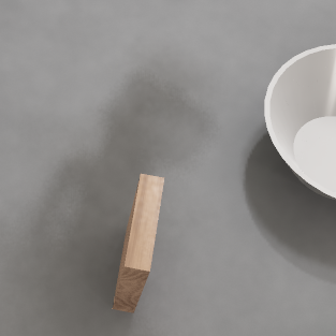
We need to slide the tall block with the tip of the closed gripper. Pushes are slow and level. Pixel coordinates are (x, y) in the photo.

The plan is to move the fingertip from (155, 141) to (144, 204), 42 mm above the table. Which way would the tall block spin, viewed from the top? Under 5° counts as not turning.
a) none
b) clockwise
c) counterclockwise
a
